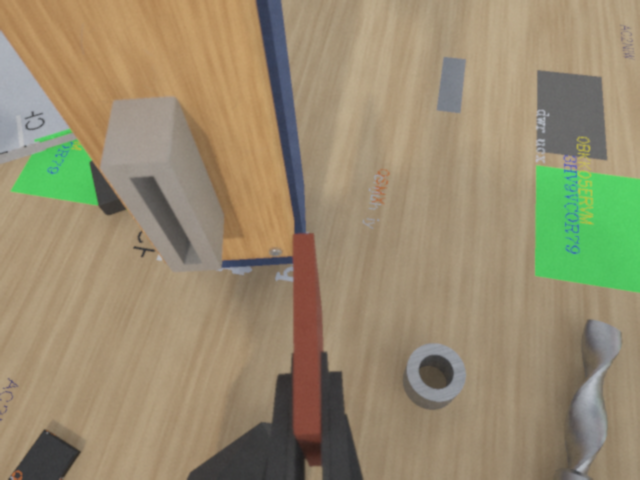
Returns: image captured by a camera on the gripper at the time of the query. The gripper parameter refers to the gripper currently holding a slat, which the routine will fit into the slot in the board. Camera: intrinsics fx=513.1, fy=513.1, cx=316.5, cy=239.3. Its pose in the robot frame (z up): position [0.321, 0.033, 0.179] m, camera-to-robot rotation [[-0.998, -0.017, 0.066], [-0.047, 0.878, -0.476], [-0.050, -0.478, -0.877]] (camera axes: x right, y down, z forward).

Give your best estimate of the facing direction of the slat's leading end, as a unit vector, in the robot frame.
[0.08, -1.00, -0.04]
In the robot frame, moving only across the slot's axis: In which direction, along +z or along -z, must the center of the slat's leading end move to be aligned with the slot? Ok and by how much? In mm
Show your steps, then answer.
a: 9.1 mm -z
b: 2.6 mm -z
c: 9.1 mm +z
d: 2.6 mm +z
Move right ≈ -30.6 mm, along [-0.98, -0.09, -0.19]
Move to the far side ≈ -3.4 mm, along [0.19, 0.02, -0.98]
z: -30.6 × -0.19 + -3.4 × -0.98 = 9.1 mm
Answer: c
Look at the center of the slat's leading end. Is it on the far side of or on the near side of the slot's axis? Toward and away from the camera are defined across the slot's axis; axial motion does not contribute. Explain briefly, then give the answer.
Leading end at [309, 276], slot at [171, 226]
Gap along the axis ≈ 9.7 mm
Pushed straight in, it lands at [307, 238]
Its miss has a component of 7.3 px to the far side
Scale that way ≈ 2.18 px/mm
Offset = 7.3 / 2.18 = 3.3 mm
Answer: far side
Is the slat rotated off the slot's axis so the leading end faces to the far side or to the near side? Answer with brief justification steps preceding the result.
Leading end at [309, 276]
30 mm back along its center line: [312, 414]
If it were straight, that would be at [315, 415]
The difference has a component of 1.5 px to the near side
At about 1.18 px/mm, that's 1.5 / 1.18 = 1.3 mm
Its tail end leans asin(1.3 / 30) = 2° that way, so its leading end points to the far side
Answer: far side
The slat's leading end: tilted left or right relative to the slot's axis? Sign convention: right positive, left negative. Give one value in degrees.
+1
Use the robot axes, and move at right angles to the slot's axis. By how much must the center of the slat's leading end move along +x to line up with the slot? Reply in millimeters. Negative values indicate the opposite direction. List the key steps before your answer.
Move right ≈ -30.6 mm, along [-0.98, -0.09, -0.19]
Move to the far side ≈ -3.4 mm, along [0.19, 0.02, -0.98]
x: -30.6 × -0.98 + -3.4 × 0.19 = 29.3 mm
Answer: +29.3
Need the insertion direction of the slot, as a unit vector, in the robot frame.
[0.09, -1.00, 0.00]
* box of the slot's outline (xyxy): [128, 175, 202, 264]
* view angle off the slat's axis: 63°
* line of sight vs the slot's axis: 60°
